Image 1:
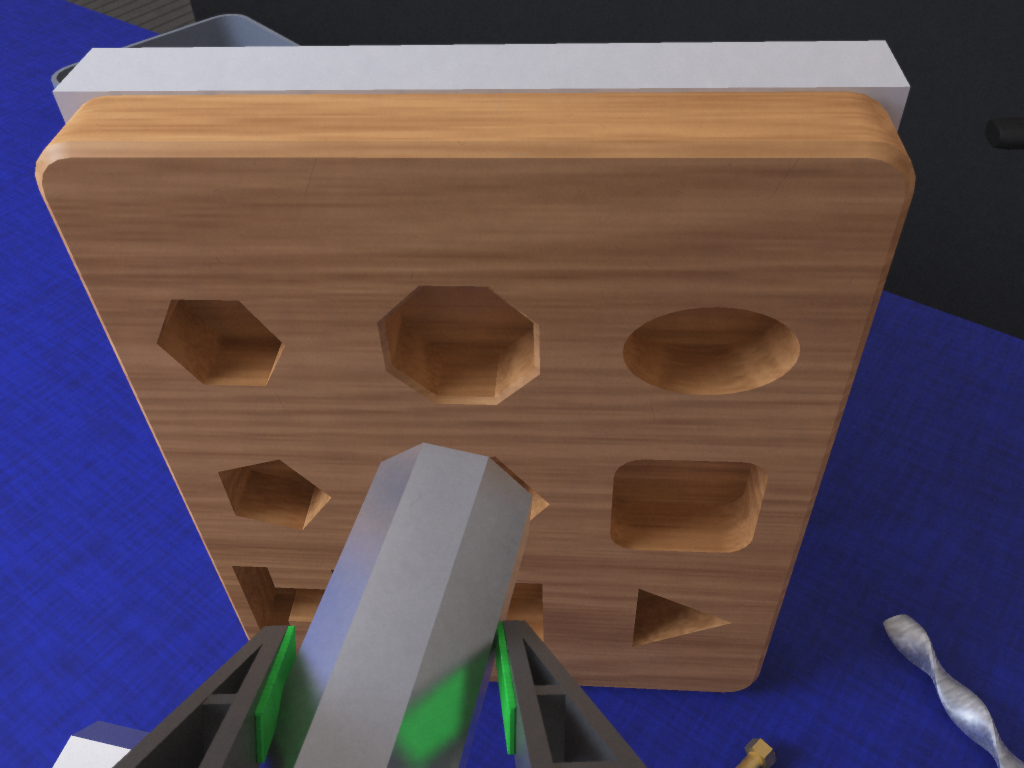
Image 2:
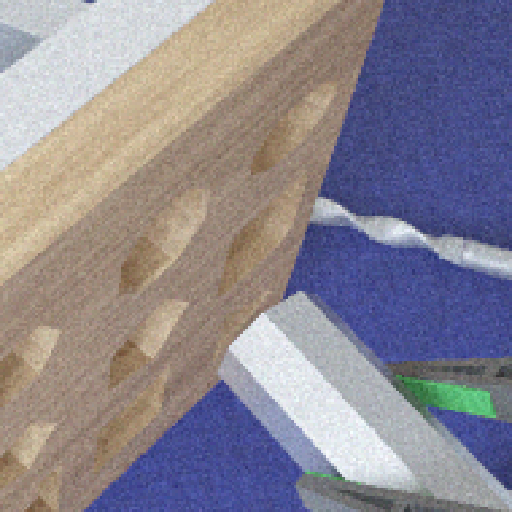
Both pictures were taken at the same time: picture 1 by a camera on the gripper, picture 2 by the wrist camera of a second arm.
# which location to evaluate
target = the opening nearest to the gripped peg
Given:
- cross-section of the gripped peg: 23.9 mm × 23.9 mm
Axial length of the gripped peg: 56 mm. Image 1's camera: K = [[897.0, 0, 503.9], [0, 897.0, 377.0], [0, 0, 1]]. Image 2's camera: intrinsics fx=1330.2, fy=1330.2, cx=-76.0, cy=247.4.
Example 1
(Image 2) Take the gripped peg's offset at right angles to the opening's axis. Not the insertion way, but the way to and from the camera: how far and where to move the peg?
6.8 mm closer to the camera
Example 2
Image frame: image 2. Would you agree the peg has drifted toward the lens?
No
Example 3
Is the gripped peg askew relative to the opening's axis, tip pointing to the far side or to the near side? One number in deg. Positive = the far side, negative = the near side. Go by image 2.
4
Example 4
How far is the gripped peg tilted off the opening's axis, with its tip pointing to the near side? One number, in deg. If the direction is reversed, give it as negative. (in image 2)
-4
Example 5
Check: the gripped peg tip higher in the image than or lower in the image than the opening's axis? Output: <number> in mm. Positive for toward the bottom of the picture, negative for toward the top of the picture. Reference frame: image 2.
1.9
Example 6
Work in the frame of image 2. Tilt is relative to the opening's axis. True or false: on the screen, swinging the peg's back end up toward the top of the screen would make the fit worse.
False
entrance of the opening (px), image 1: x=460, y=348
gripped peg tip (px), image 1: x=455, y=498
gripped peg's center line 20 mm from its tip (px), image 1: x=416, y=610
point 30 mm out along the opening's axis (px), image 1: x=438, y=485
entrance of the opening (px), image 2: x=164, y=241
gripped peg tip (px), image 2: x=267, y=333
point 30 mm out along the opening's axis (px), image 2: x=279, y=331
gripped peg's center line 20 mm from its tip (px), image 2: x=335, y=407
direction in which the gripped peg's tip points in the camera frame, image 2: [-0.55, -0.69, 0.47]
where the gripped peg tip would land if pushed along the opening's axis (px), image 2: x=166, y=254
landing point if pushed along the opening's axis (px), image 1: x=472, y=377
